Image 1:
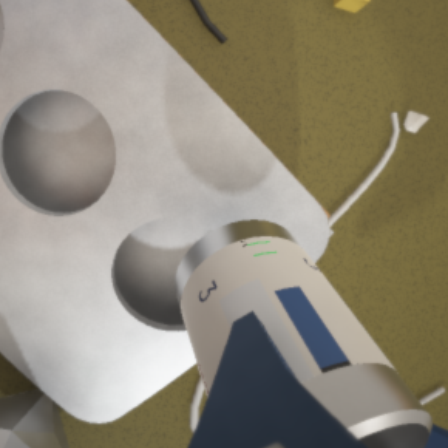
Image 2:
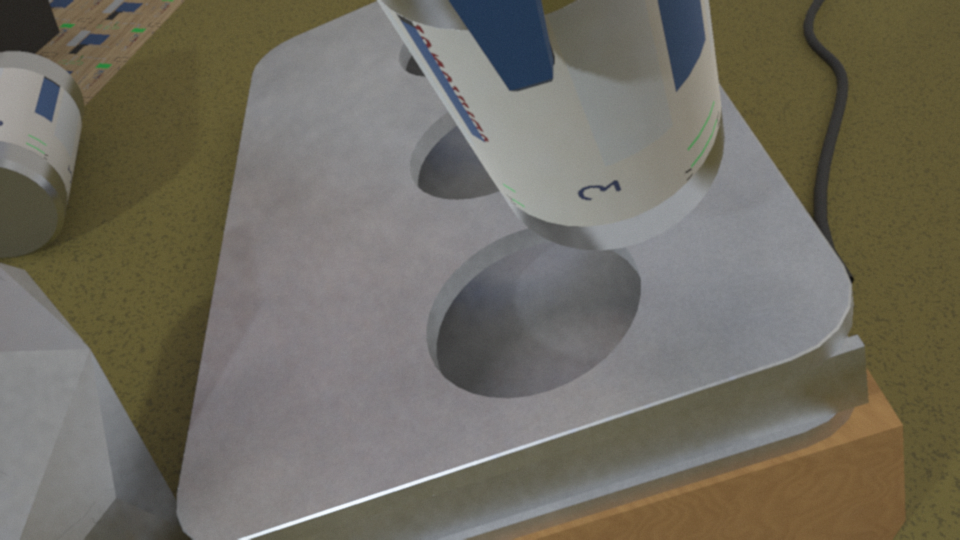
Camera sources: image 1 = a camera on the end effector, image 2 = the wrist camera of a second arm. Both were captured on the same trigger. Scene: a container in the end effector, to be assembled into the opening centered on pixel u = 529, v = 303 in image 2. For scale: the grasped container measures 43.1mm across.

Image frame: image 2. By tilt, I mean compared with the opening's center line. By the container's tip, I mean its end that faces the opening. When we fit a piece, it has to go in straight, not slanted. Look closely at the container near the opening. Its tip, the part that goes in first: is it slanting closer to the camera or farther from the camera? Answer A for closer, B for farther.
B

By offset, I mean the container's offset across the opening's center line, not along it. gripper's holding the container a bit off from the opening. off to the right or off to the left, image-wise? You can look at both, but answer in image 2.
to the right

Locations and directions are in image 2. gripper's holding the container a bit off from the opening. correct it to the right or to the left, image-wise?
to the left

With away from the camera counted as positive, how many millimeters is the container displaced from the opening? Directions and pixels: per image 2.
-5.8 mm
